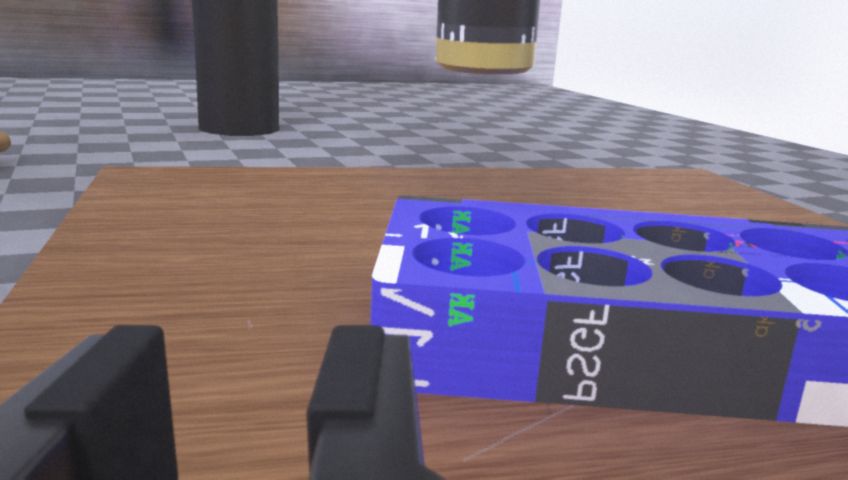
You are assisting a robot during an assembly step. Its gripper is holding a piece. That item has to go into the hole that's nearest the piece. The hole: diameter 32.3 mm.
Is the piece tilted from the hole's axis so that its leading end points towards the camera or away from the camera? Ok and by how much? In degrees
away, 2°

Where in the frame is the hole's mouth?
[467, 219]

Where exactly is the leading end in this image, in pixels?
[484, 68]

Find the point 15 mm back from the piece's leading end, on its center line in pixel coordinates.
[487, 17]

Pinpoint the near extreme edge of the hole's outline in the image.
[466, 234]

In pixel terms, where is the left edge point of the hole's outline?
[419, 216]

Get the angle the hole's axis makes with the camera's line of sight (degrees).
73°

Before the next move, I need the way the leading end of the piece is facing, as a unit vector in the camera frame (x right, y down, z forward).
[-0.03, 0.93, 0.35]

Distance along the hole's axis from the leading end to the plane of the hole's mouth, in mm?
49.2 mm

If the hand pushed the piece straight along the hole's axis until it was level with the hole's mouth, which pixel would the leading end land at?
[471, 220]

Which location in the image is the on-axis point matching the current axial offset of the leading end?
[479, 68]
